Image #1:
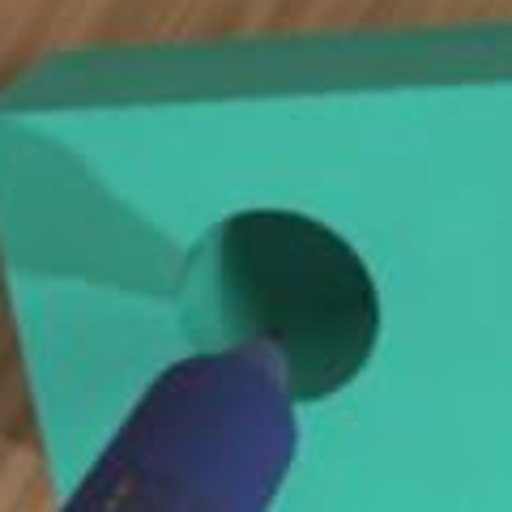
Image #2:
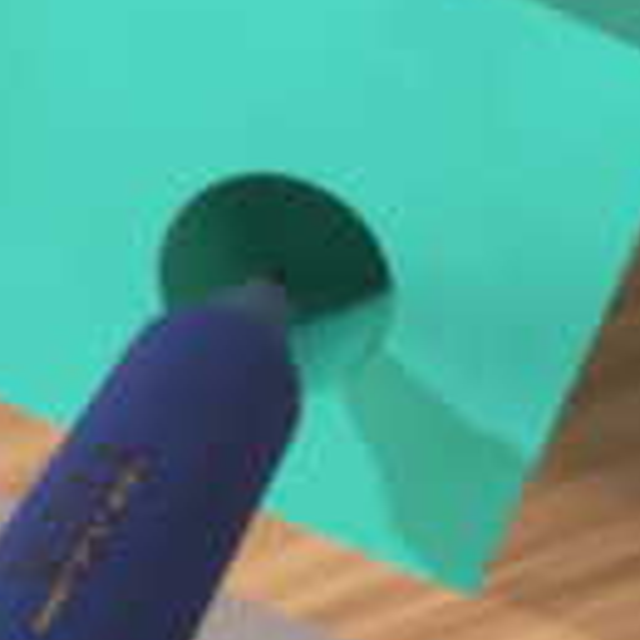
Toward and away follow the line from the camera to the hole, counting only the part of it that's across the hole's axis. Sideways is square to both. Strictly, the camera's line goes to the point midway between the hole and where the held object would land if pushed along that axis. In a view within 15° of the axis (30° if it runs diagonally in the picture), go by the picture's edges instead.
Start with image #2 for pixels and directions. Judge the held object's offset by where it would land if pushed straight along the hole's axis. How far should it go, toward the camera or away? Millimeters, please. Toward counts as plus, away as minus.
-2 mm
